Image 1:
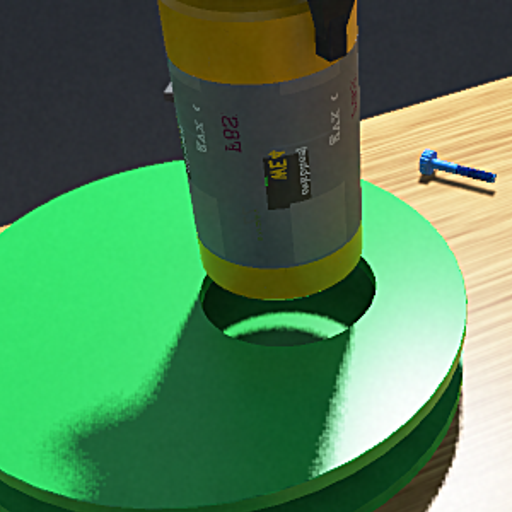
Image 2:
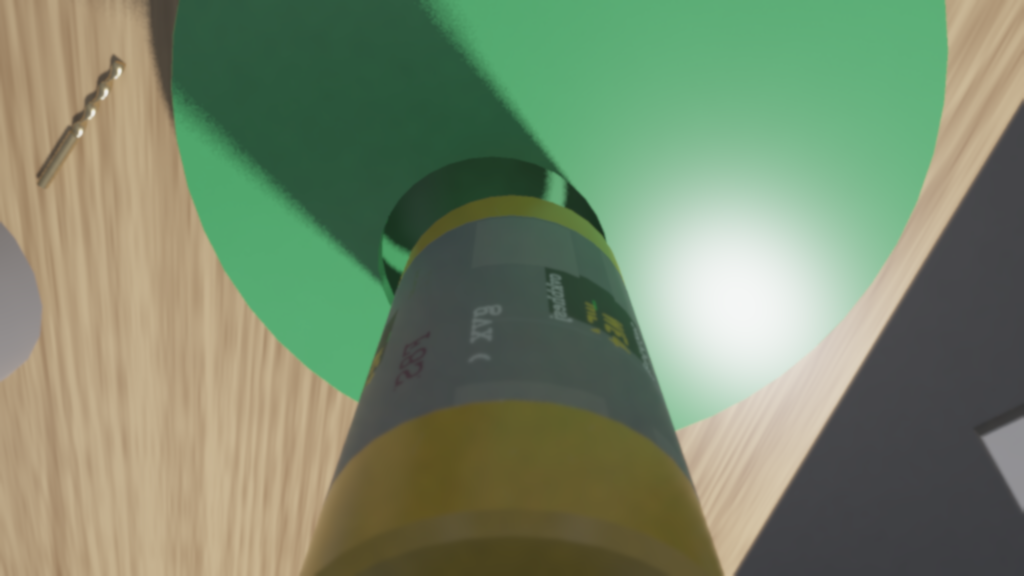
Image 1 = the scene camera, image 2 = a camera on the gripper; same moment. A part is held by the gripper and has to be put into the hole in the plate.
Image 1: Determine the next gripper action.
Move the part 6 mm toward the camera. Then push it straight in.
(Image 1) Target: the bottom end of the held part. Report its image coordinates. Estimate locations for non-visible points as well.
(281, 252)
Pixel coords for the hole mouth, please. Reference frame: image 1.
(287, 287)
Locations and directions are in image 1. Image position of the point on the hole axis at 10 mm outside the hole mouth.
(285, 266)
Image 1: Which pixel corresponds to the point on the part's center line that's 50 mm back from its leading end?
(270, 135)
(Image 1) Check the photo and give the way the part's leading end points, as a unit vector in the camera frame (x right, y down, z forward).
[0.06, 0.70, 0.71]
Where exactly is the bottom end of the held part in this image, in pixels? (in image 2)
(511, 297)
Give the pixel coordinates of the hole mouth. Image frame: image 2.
(493, 269)
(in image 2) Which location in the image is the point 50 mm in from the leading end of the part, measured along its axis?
(511, 412)
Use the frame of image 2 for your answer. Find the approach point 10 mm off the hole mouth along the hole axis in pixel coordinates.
(492, 285)
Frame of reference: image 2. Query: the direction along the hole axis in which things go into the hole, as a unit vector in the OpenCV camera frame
[0.00, -0.47, 0.88]
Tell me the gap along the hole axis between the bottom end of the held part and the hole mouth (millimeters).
13 mm
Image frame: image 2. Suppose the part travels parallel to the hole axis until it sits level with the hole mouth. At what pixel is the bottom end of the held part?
(511, 277)
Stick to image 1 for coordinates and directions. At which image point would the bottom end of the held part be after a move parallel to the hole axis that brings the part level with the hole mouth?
(284, 278)
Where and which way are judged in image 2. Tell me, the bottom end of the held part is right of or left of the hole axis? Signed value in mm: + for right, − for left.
5
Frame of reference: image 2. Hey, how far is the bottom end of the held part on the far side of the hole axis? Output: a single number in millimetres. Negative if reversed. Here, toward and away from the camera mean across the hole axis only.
2
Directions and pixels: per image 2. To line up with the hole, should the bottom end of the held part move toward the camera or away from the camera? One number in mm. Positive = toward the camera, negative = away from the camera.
2
